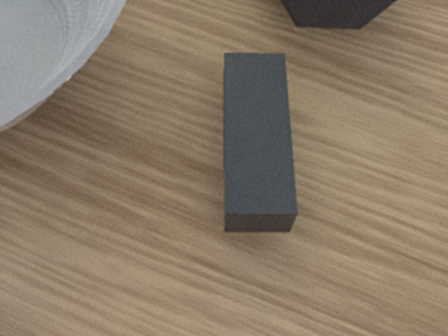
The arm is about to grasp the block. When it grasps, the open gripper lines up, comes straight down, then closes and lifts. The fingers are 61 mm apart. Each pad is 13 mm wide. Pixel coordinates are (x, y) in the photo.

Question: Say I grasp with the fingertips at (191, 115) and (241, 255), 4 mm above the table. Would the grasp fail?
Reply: Yes.
